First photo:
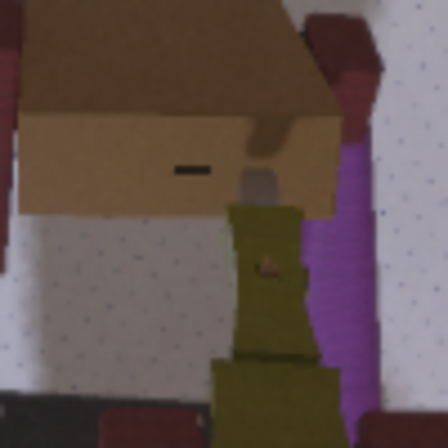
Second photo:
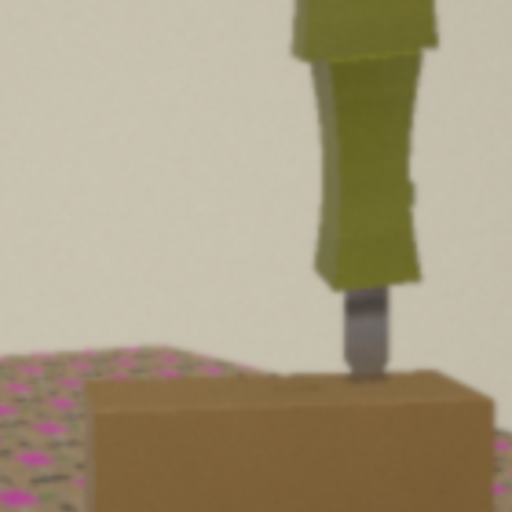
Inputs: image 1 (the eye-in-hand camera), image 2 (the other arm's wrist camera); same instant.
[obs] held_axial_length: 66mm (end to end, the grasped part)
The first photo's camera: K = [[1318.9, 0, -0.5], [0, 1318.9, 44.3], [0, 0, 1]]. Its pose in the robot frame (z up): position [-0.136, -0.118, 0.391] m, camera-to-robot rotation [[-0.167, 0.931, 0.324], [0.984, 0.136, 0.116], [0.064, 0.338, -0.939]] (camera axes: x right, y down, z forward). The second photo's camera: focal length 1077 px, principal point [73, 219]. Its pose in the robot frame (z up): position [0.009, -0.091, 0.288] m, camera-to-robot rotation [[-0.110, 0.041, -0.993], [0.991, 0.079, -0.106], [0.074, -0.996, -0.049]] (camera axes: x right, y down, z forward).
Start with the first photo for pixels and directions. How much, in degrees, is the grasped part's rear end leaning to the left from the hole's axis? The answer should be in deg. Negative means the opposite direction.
+9

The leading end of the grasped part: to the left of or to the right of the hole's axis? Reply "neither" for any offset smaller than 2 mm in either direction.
right

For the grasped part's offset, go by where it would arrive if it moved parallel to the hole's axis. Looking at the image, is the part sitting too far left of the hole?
No

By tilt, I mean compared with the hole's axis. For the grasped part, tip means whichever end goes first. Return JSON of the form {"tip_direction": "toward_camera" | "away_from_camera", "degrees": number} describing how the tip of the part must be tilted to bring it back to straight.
{"tip_direction": "away_from_camera", "degrees": 11}

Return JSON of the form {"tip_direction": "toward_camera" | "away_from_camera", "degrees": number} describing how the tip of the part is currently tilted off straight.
{"tip_direction": "toward_camera", "degrees": 11}

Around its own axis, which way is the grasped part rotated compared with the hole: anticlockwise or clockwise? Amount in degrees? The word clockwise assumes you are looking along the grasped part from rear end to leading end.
Hard to tell from this view: somewhere between 24 degrees clockwise and 8 degrees anticlockwise. I'd look again from closer, or from another side.

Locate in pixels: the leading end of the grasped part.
[257, 169]

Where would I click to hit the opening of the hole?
[192, 169]

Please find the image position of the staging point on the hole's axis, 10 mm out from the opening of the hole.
[204, 215]

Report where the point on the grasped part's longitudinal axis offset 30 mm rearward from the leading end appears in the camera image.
[274, 399]

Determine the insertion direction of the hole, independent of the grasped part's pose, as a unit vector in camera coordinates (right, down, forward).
[0.03, -0.34, 0.94]

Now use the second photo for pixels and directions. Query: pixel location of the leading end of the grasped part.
[367, 372]

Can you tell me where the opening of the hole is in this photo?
[296, 388]

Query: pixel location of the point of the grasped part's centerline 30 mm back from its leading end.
[363, 21]

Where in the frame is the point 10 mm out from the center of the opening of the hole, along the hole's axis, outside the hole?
[295, 271]

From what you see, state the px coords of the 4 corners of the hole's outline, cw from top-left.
[271, 387], [316, 386], [320, 388], [275, 390]

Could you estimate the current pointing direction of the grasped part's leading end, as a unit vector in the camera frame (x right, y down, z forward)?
[0.09, 0.95, 0.29]

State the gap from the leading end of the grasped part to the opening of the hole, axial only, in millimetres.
1.0 mm

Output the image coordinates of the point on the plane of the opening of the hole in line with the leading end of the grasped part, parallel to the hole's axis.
[367, 384]

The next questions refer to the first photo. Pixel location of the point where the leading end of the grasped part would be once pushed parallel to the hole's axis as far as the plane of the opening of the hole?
[256, 165]

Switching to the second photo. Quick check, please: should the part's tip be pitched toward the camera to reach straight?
Yes
